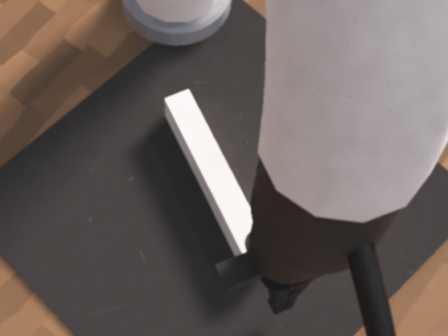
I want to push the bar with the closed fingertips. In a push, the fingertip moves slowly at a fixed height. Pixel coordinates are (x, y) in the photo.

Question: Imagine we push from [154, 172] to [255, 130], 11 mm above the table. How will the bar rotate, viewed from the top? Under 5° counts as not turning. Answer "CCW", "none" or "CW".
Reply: CW
